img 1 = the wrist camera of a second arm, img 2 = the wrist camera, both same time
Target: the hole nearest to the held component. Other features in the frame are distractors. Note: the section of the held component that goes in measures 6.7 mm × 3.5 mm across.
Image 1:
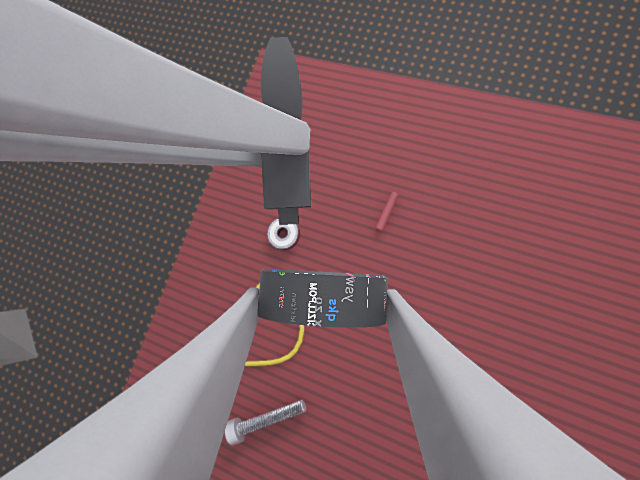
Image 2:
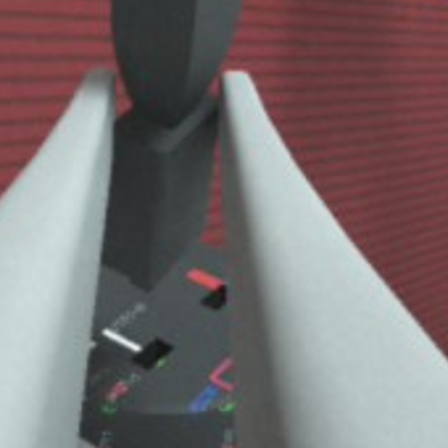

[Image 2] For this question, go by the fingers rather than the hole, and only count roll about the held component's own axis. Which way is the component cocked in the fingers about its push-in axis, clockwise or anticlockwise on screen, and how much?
clockwise, 30°
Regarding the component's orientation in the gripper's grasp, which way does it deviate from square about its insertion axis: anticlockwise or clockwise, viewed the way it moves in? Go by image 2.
Clockwise
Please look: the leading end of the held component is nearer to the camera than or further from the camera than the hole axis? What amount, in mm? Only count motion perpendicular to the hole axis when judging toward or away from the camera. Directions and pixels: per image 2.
Nearer, 3.3 mm
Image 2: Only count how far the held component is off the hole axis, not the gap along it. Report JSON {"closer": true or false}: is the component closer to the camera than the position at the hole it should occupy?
{"closer": true}
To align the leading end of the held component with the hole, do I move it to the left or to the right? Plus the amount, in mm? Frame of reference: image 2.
Right, 0.4 mm
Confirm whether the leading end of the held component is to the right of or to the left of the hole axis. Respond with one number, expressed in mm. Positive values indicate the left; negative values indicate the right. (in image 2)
+0.4
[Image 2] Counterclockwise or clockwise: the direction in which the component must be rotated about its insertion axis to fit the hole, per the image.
clockwise
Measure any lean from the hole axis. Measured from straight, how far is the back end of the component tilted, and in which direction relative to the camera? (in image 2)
9°, toward the camera
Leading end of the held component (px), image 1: (289, 224)
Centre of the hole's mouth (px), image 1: (295, 270)
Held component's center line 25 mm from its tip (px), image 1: (285, 152)
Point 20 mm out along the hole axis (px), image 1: (299, 213)
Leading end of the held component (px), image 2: (151, 275)
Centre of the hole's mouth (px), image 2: (152, 353)
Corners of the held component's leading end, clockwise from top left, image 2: (152, 257), (173, 266), (149, 294), (128, 283)
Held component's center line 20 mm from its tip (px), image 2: (162, 161)
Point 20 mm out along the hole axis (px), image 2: (154, 236)
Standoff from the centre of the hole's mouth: 15.7 mm
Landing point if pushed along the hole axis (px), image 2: (149, 368)
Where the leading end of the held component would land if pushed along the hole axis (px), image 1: (286, 270)
